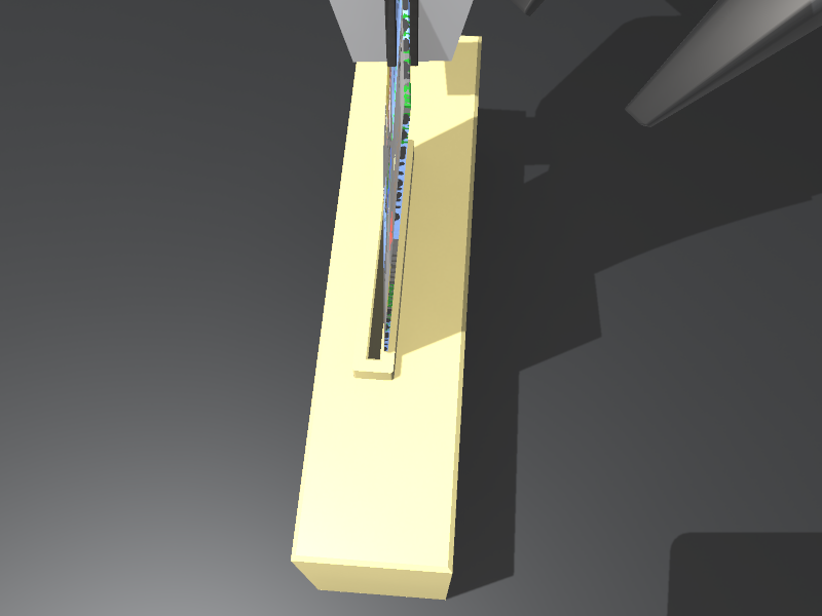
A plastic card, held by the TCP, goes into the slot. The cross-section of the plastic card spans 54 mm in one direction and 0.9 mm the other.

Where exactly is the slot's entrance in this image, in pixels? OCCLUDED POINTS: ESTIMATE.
(385, 247)
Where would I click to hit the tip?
(385, 244)
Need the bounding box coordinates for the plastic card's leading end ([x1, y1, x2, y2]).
[383, 152, 387, 346]
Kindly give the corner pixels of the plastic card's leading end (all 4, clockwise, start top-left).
(383, 152), (387, 152), (387, 346), (383, 346)
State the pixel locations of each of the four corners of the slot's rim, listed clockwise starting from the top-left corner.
(389, 149), (400, 149), (379, 358), (367, 357)
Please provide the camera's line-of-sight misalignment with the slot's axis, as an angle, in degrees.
29
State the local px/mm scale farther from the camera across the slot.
3.7
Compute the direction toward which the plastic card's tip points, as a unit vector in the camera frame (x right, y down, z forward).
[-0.06, 0.42, 0.91]
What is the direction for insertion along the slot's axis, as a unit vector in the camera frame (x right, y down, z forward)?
[0.01, 0.42, 0.91]
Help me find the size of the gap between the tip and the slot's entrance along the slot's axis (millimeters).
1.5
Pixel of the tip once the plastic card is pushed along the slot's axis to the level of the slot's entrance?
(385, 247)
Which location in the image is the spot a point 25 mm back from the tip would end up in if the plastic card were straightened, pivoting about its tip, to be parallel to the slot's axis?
(381, 185)
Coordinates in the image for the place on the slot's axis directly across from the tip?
(384, 244)
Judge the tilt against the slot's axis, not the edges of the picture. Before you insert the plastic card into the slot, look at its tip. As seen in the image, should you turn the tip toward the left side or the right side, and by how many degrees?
The right side, 4 degrees
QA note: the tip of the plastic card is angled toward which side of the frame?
Left
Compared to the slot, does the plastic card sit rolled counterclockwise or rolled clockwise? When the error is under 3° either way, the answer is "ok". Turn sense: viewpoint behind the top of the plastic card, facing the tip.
counterclockwise
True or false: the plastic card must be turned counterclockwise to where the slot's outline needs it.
False
